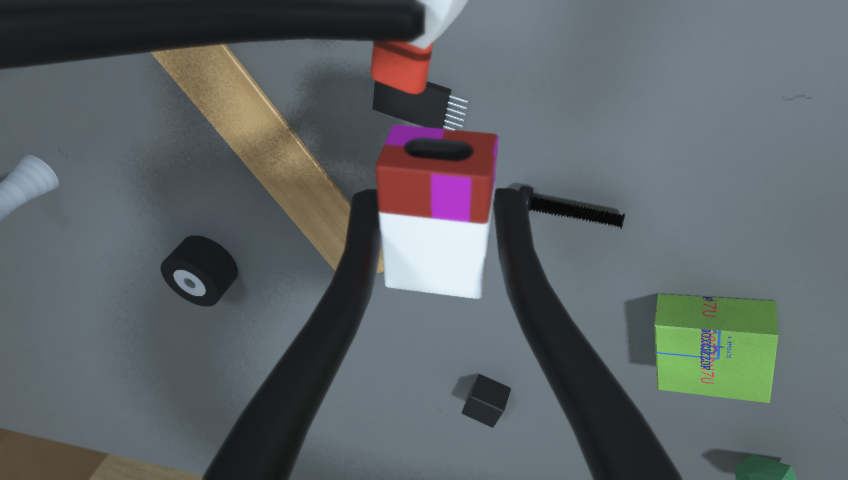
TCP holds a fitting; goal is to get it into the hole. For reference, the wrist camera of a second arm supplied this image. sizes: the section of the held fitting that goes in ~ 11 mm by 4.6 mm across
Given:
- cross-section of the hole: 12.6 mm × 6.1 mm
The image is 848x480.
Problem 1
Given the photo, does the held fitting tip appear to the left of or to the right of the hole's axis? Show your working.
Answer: Leading end at [397, 81], hole at [438, 149]
Gap along the axis ≈ 11.9 mm
Pushed straight in, it lands at [400, 136]
Its miss has a component of 38.3 px to the left
Scale that way ≈ 5.1 px/mm
Offset = 38.3 / 5.1 = 7.5 mm
So: left
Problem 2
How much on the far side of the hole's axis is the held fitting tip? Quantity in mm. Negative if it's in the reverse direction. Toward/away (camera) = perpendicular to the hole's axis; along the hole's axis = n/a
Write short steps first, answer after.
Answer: Leading end at [397, 81], hole at [438, 149]
Gap along the axis ≈ 11.9 mm
Pushed straight in, it lands at [400, 136]
Its miss has a component of 13.1 px further from the camera
Scale that way ≈ 2.81 px/mm
Offset = 13.1 / 2.81 = 4.7 mm
So: 4.7
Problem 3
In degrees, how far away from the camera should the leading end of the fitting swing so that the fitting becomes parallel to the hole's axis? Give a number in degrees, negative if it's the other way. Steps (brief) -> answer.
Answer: Leading end at [397, 81]
10 mm back along its center line: [404, 31]
If it were straight, that would be at [395, 29]
The difference has a component of 0.9 px nearer to the camera
At about 2.38 px/mm, that's 0.9 / 2.38 = 0.4 mm
Its rear end leans asin(0.4 / 10) = 2° that way, so its leading end points further from the camera
So: -2
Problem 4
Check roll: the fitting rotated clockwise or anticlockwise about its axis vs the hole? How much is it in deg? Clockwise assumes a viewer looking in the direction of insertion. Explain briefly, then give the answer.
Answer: Across its leading end, its midline runs from [373, 72] to [422, 91]
Matched to the hole, that would run from [370, 75] to [424, 88]
So it's rolled about 14° clockwise
So: 14° clockwise
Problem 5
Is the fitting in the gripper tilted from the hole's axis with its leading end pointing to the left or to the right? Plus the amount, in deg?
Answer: 9° left
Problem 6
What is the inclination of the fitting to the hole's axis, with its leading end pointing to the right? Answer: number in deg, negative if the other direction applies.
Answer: -9
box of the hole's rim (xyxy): [406, 139, 470, 159]
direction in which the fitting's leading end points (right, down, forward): [-0.15, 0.71, 0.69]
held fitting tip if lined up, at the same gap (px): [438, 93]
